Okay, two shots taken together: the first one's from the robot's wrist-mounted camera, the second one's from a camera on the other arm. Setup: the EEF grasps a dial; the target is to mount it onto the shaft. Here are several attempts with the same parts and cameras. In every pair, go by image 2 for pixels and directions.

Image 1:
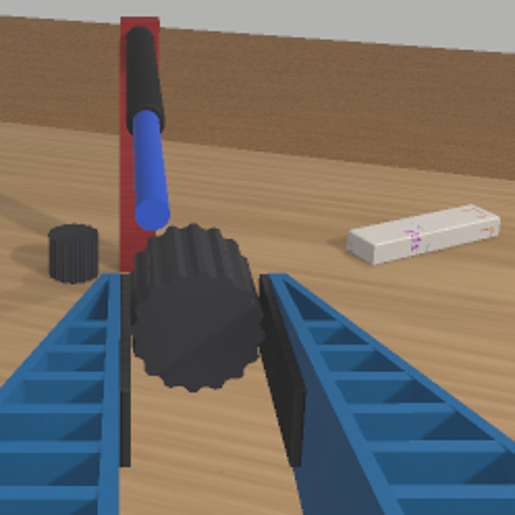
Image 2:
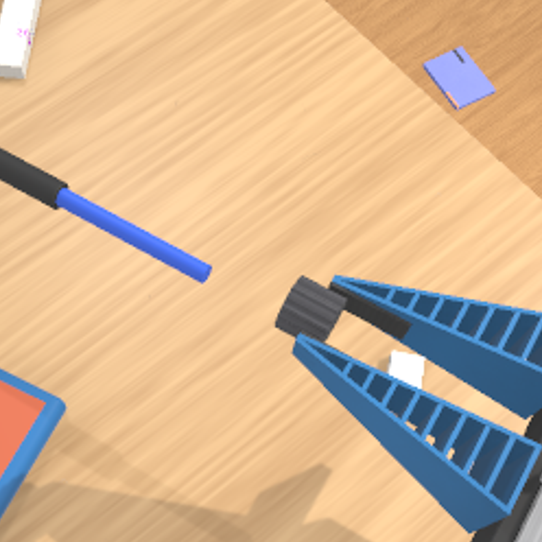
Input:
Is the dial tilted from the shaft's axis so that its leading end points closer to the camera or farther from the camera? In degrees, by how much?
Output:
0°
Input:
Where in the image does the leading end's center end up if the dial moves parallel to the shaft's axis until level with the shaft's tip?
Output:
(214, 261)

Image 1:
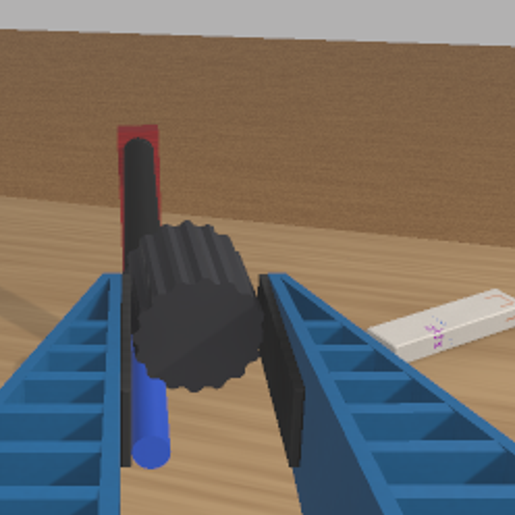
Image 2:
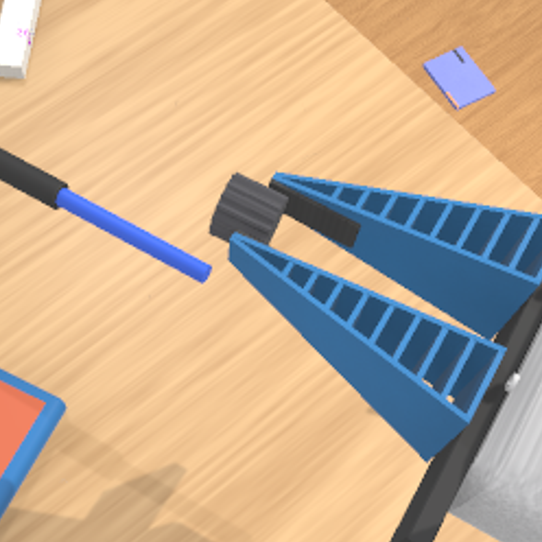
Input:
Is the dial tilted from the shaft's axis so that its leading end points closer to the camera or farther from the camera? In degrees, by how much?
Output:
7° closer
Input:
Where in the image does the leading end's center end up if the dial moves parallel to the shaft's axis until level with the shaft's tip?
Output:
(217, 200)
